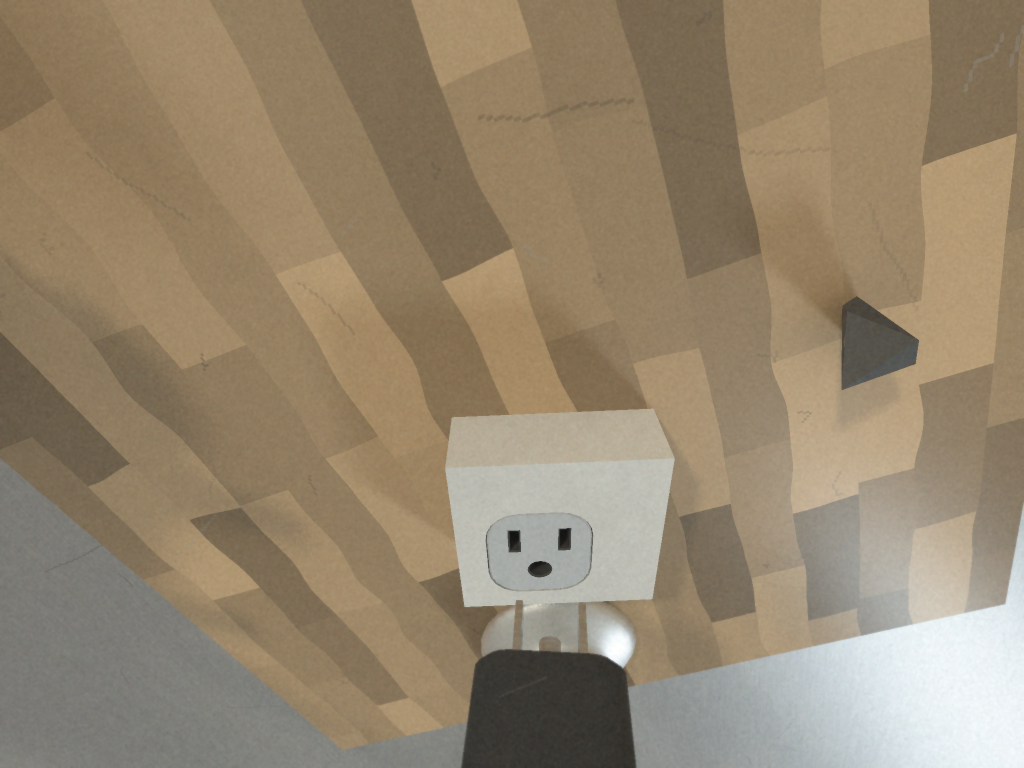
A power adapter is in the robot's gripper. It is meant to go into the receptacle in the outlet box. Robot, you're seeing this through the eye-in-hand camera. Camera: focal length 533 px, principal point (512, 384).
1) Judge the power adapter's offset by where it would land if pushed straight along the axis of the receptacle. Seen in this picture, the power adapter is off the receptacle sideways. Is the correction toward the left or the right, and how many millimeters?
Toward the left, 1 mm

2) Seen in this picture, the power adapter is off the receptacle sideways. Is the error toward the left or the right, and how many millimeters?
Toward the right, 1 mm

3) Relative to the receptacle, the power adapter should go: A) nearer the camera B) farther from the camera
B

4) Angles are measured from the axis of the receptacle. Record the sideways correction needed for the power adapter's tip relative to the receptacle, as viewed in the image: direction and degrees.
Left, 5°

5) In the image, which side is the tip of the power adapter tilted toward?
Right

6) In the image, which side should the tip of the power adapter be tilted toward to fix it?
Left
